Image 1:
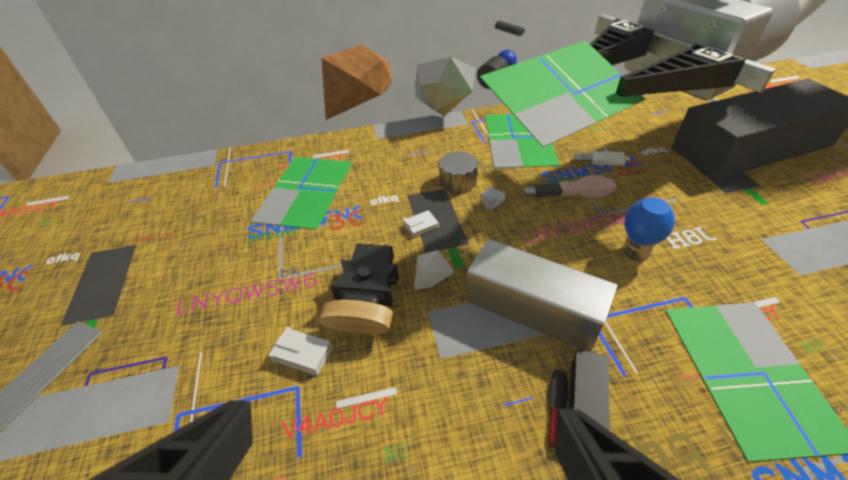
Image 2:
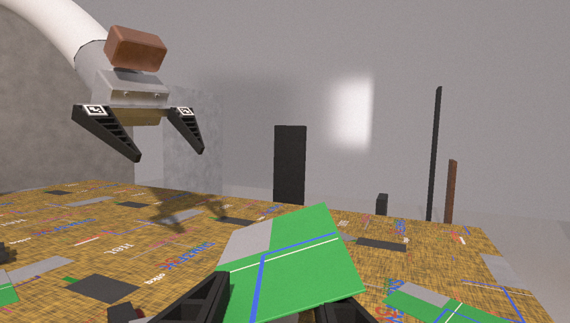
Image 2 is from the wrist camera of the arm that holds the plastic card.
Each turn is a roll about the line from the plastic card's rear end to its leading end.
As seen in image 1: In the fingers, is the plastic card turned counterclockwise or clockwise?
Clockwise

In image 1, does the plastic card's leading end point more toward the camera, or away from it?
Toward

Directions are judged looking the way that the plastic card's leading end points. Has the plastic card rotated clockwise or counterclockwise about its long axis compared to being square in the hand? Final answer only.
Counterclockwise

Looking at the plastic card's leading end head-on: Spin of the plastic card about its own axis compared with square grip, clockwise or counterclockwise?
Clockwise

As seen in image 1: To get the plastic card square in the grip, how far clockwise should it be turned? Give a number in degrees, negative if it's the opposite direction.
-20
